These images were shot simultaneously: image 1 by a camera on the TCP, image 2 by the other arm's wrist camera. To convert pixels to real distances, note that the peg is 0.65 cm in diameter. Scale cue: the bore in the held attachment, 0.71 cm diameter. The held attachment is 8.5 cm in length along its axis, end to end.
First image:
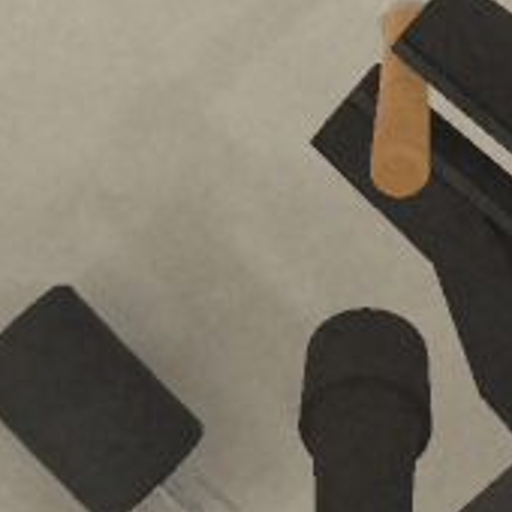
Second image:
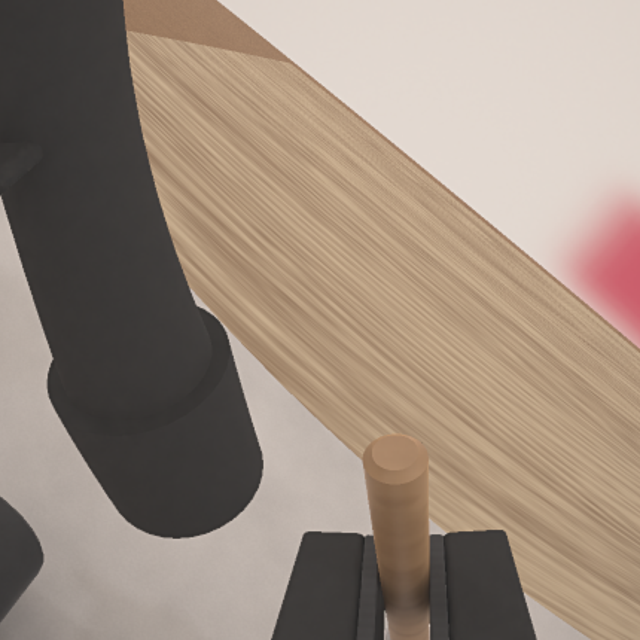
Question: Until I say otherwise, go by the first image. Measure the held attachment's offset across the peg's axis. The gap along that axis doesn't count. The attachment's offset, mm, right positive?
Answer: -1.9 mm
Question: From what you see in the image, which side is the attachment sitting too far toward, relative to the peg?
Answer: The left
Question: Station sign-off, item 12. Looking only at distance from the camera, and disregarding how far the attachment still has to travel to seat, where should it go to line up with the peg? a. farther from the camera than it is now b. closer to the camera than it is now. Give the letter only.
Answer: b
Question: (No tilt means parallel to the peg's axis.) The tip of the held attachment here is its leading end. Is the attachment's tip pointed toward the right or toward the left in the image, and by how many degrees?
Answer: Toward the left, 2°
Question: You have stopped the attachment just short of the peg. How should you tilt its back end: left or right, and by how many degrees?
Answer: Left, 2°
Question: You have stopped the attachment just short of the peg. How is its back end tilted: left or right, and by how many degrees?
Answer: Right, 2°
